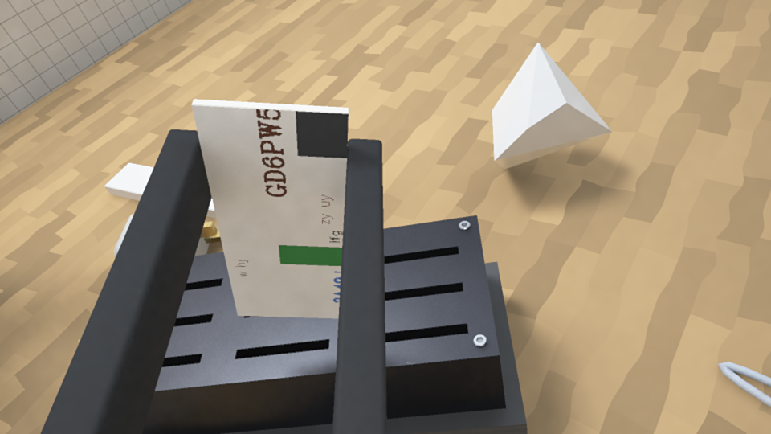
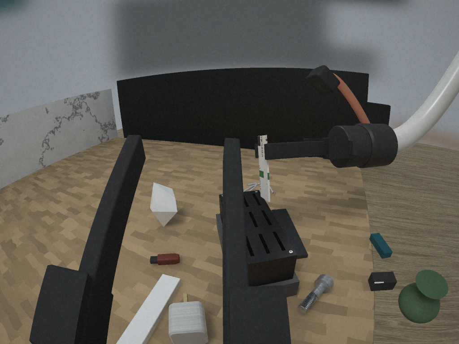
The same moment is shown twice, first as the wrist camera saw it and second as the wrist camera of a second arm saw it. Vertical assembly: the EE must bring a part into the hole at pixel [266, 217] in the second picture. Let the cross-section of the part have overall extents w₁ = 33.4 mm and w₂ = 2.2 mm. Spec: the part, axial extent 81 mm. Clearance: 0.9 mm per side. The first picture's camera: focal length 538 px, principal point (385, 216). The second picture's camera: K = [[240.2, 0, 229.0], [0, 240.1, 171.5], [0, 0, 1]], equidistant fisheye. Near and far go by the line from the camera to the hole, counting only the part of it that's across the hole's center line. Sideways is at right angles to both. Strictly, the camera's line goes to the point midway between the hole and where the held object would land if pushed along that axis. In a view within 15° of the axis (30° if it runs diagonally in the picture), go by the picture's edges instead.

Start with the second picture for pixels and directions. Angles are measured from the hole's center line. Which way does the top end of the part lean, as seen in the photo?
Left

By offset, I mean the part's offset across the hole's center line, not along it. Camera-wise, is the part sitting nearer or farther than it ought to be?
farther

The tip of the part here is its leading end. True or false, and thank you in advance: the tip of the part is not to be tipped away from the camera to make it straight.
False

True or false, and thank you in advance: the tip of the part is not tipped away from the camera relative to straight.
True

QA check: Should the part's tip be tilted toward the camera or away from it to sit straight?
The tip should be tilted 16° away from the camera.

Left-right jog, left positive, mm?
-2.5 mm
